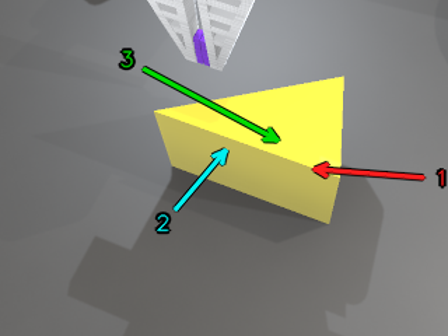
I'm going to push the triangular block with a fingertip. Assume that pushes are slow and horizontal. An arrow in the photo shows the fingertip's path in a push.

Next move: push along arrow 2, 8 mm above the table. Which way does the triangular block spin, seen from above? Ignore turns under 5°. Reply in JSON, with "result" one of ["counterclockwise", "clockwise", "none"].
{"result": "clockwise"}
